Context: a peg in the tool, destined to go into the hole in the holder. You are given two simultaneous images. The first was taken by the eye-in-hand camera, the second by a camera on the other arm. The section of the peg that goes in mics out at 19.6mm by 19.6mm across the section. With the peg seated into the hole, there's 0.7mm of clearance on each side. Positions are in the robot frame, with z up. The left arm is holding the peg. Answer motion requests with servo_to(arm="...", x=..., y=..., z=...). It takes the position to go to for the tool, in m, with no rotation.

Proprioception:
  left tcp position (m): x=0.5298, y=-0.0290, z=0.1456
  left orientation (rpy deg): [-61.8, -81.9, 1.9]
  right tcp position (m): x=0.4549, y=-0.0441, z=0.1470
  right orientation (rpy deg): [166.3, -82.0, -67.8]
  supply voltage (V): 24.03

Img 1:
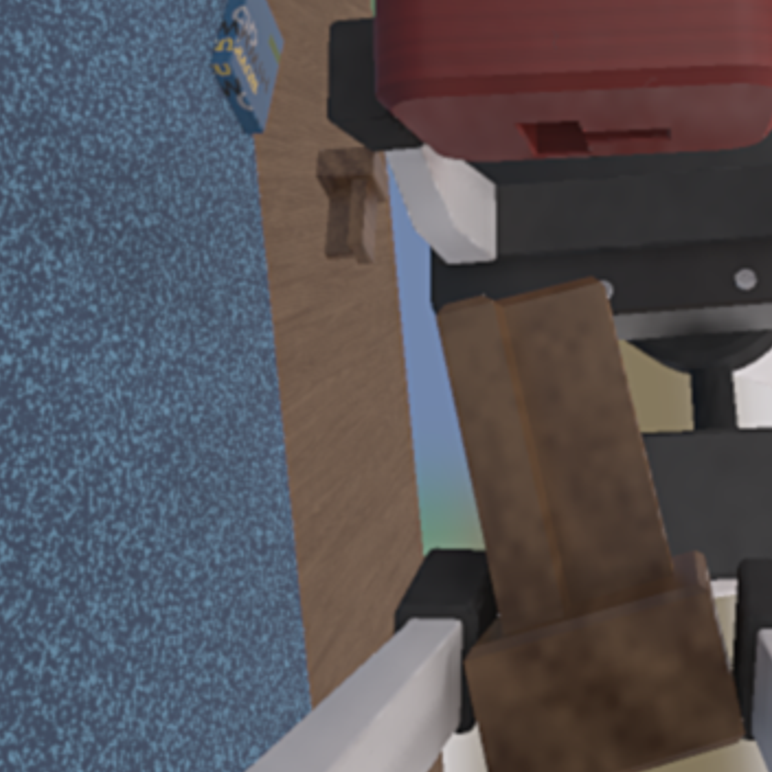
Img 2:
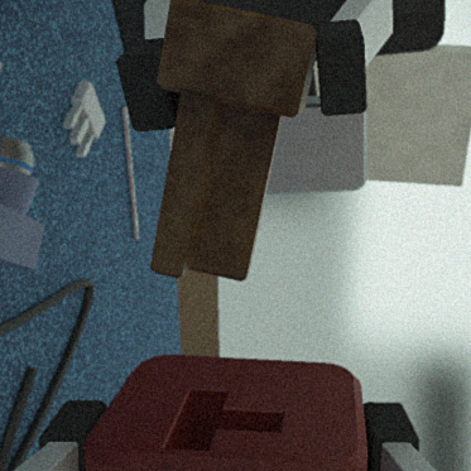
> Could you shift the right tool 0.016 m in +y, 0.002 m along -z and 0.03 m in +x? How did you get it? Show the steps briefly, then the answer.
Now at x=0.4549, y=-0.0441, z=0.1470
Move by x=0.0300, y=0.0160, z=-0.0020
x: 0.4549 + 0.0300 = 0.4849
y: -0.0441 + 0.0160 = -0.0281
z: 0.1470 - 0.0020 = 0.1450
Answer: servo_to(arm="right", x=0.4849, y=-0.0281, z=0.1450)
